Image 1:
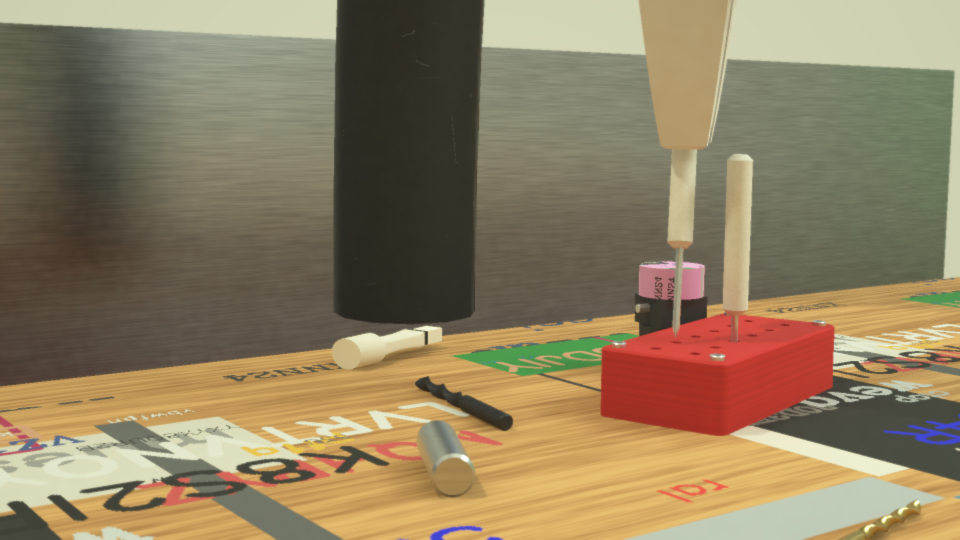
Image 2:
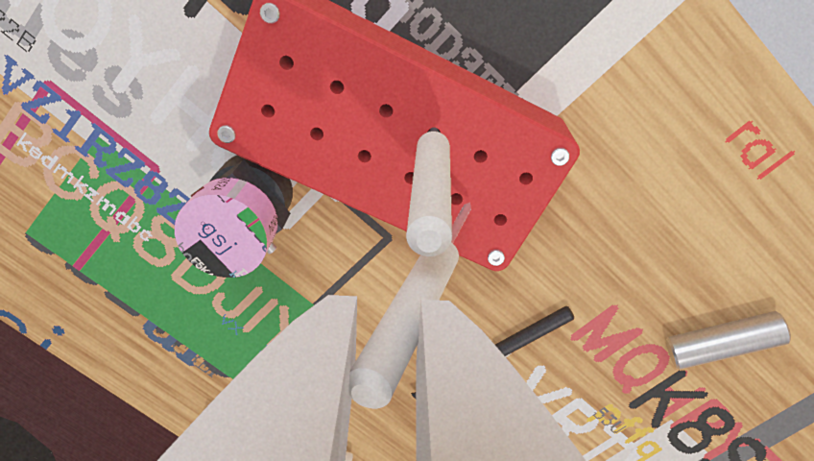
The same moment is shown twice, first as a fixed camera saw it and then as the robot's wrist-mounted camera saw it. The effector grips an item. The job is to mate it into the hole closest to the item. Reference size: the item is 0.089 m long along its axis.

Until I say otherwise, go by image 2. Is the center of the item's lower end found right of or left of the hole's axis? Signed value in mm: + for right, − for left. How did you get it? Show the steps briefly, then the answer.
Tip at x=469, y=202, hole at x=456, y=199
Gap along the axis ≈ 2.3 mm
Pushed straight in, it lands at x=469, y=199
Its miss has a component of 13.0 px right
Scale that way ≈ 3.32 px/mm
Offset = 13.0 / 3.32 = 3.9 mm
Final answer: 3.9

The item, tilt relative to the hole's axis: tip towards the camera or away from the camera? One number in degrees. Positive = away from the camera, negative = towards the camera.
2

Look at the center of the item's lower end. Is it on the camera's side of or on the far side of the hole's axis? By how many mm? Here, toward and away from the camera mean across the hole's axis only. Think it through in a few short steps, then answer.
Image 2: tip at x=469, y=202, hole at x=456, y=199
Image 1: tip at x=675, y=338, hole at x=676, y=342
Let g be the gap along the axis, d the offset away from image 2's camera, and s the offset to the right in image 2
s ≈ 3.9 mm
In image 2 it looks 1.3 mm out along the axis: 0.4 g + 0.92 d - 0.02 s = 1.3
In image 1 it looks 1.5 mm out along the axis: 0.98 g - 0.01 d - 0.17 s = 1.5
Solving: g = 2.2 mm, d = 0.5 mm
Final answer: far side, 0.5 mm

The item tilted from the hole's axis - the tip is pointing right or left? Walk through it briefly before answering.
Tip at x=469, y=202
50 mm back along its center line: x=424, y=285
If it were straight, that would be at x=477, y=292
The difference has a component of 52.6 px left
At about 4.39 px/mm, that's 52.6 / 4.39 = 12.0 mm
Its rear end leans asin(12.0 / 50) = 14° that way, so its tip points right
Final answer: right
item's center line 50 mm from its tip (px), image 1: x=682, y=198
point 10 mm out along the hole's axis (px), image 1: x=676, y=314
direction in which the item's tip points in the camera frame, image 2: [0.29, -0.42, 0.86]
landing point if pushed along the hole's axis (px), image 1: x=675, y=344

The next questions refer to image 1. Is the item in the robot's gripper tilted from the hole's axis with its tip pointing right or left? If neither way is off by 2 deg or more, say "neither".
neither

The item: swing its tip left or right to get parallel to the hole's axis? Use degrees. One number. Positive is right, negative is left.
1

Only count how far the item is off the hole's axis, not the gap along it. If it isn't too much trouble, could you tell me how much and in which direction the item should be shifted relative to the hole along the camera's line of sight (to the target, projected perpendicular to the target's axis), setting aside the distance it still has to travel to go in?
3.9 mm away from the camera

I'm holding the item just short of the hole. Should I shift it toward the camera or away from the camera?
I should shift it away from the camera.
